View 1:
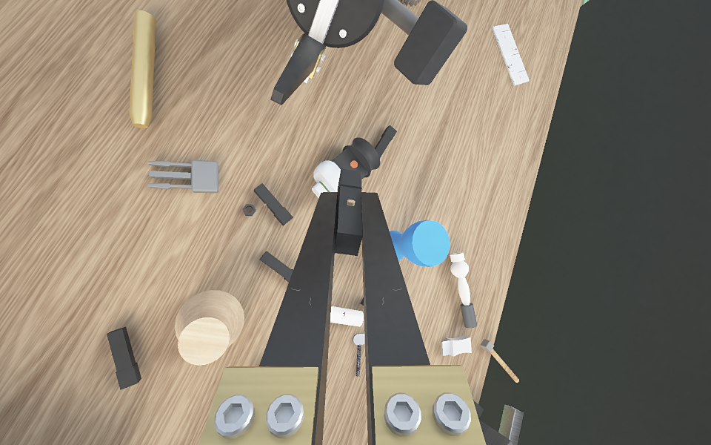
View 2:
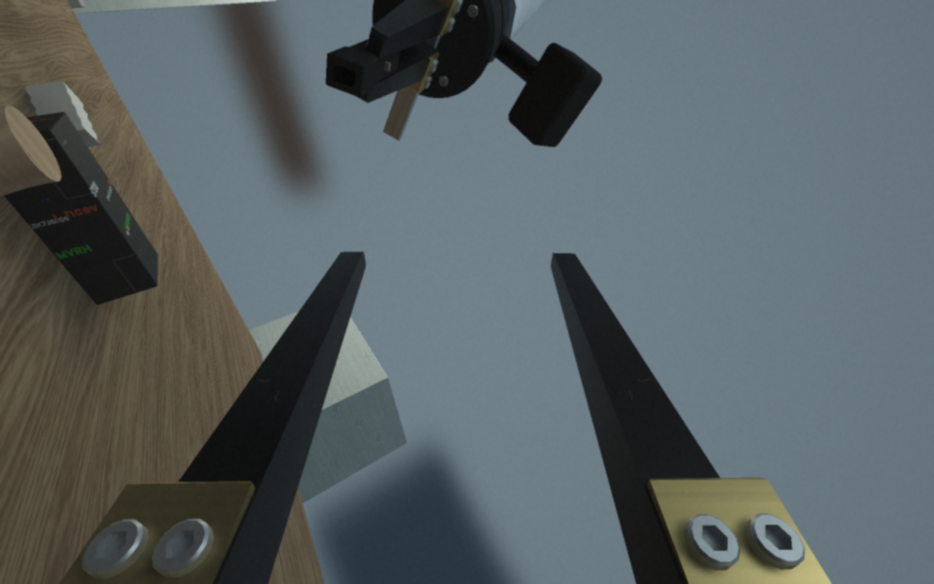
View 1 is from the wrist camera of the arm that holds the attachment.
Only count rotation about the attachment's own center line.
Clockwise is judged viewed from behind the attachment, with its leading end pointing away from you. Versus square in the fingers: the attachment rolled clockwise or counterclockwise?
clockwise
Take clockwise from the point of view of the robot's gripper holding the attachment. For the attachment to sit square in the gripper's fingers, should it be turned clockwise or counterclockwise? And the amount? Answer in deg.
counterclockwise, 10 degrees
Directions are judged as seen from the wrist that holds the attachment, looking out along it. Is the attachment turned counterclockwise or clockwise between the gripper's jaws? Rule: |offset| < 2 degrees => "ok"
clockwise
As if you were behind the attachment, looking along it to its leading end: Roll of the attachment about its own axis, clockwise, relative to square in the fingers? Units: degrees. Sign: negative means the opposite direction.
10
